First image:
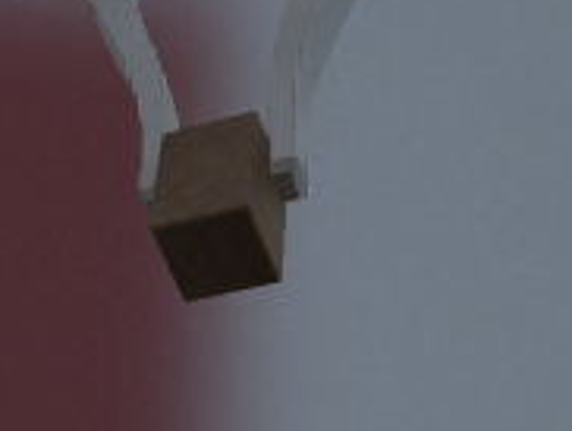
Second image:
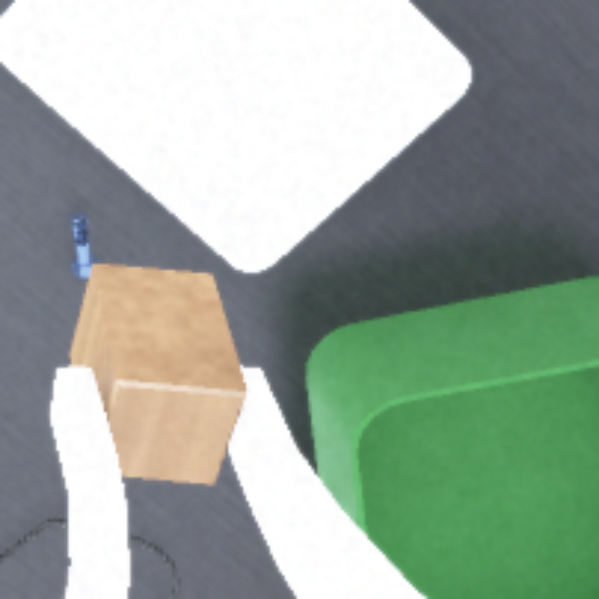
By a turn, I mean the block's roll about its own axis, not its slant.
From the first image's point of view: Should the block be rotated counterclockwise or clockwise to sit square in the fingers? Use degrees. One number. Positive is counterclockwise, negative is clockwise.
-4

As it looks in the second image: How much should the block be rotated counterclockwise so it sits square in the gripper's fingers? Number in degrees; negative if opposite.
4

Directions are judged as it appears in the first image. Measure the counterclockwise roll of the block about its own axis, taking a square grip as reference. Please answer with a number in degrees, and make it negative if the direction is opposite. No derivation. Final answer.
4
